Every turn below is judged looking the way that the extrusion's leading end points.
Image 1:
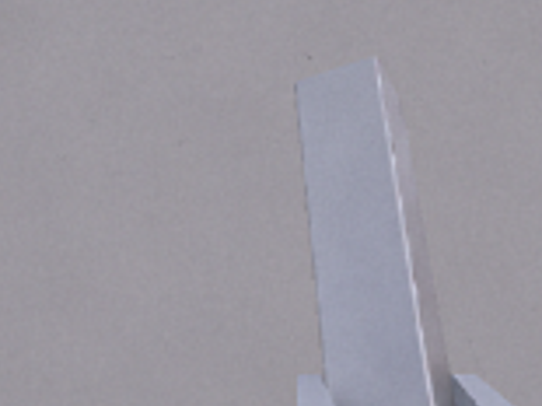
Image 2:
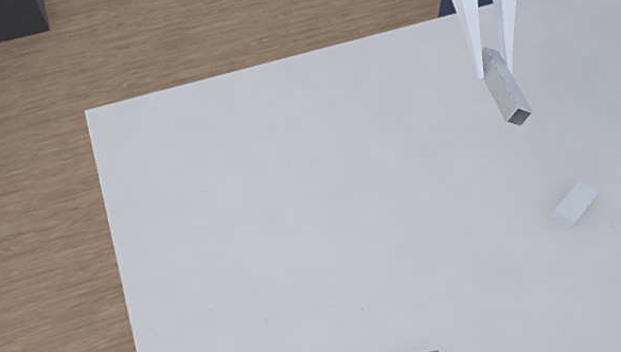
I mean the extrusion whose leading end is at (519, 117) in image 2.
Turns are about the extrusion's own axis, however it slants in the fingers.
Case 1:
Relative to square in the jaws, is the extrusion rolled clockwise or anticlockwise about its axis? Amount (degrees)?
28 degrees anticlockwise
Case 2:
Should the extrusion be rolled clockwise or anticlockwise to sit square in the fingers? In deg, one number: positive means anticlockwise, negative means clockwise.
-28
